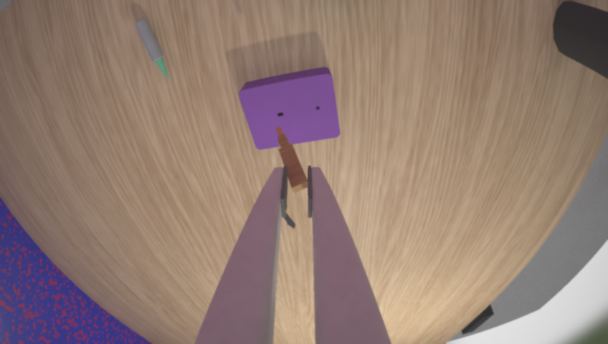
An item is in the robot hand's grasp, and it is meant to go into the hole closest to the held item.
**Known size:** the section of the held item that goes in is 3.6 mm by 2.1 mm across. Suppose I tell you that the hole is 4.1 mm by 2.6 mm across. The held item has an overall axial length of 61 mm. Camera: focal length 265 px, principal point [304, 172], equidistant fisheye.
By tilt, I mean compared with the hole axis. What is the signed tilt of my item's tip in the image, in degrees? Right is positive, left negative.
-15.0°
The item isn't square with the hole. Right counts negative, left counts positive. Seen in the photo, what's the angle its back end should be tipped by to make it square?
15.0°
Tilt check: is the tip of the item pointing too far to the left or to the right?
left
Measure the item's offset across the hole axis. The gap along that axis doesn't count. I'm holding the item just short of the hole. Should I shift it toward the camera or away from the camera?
I should shift it away from the camera.
